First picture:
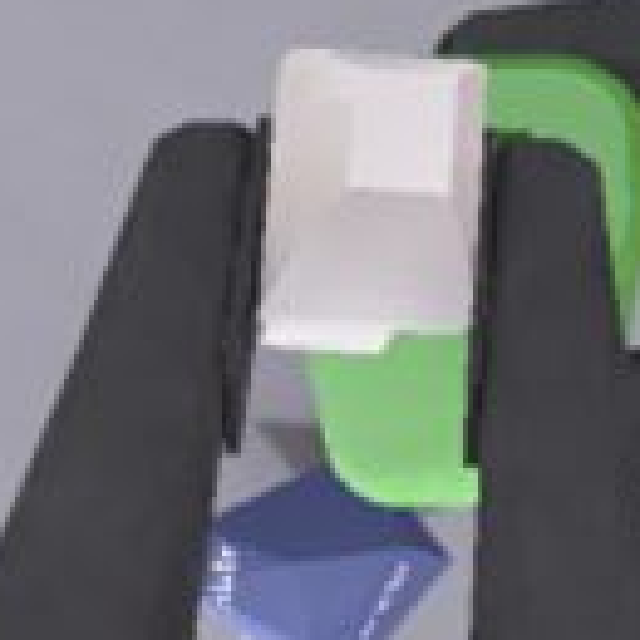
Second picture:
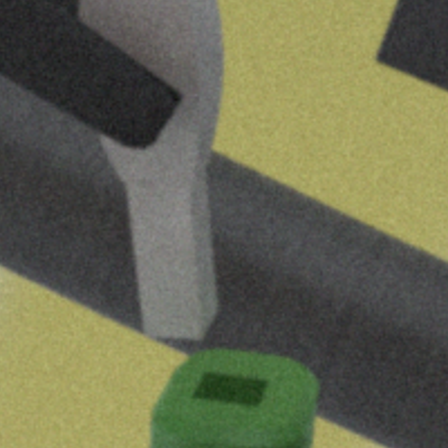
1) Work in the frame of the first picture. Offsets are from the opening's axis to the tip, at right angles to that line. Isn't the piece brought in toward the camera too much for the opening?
Yes
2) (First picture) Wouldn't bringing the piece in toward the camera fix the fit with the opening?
No
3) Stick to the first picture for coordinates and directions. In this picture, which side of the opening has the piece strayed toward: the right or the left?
It has strayed toward the left.
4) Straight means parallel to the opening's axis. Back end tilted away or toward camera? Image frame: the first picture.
toward
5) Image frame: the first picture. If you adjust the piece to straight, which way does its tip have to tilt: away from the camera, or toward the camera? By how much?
Toward the camera, 7.5 degrees
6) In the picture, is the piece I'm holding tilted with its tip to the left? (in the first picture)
Yes
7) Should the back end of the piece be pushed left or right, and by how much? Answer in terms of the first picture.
Left, 6.5°
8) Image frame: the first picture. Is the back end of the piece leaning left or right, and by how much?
Right, 6.5°
